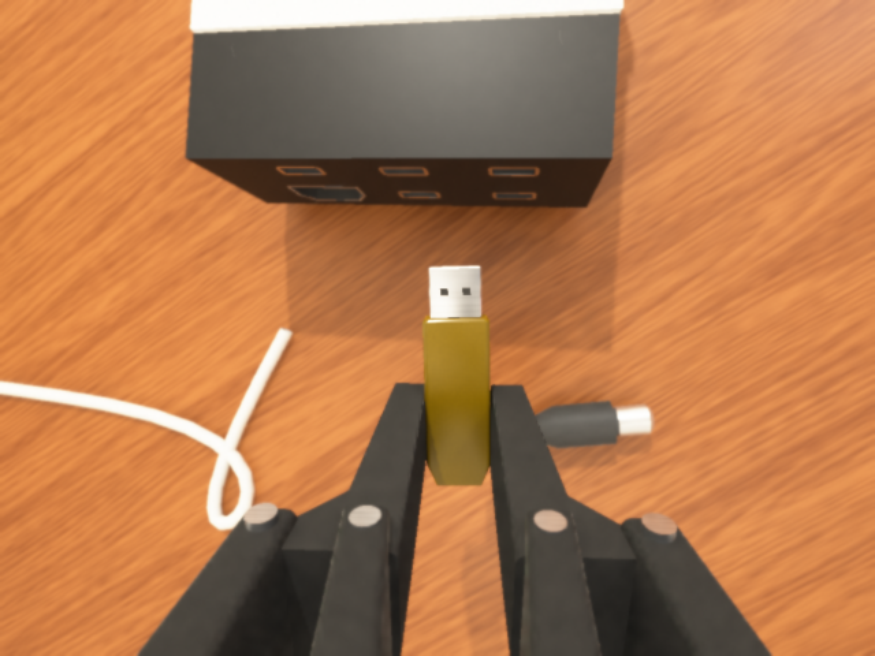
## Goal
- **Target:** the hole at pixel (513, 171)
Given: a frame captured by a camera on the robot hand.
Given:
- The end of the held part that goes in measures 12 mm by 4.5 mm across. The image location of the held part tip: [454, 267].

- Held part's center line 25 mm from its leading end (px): [457, 369]
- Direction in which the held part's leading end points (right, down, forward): [-0.03, -0.99, -0.15]
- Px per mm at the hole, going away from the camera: 1.2
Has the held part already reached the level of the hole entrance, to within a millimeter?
No
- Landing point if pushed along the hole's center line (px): [462, 125]
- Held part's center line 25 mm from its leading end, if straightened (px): [448, 372]
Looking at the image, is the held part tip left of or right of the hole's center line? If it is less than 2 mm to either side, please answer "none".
Left
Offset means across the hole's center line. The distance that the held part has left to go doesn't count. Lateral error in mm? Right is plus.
-14.1 mm
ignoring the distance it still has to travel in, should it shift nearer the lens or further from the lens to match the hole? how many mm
further from the lens, 30.6 mm
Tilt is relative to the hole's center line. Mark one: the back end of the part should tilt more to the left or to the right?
left
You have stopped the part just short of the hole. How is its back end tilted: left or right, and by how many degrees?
Right, 4°
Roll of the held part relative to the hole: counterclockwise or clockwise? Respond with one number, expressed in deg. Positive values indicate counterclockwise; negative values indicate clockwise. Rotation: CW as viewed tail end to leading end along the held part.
-7
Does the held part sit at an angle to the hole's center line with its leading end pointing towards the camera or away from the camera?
Towards
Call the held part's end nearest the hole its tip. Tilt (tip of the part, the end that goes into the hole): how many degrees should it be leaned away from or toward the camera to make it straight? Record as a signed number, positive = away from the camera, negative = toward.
10°
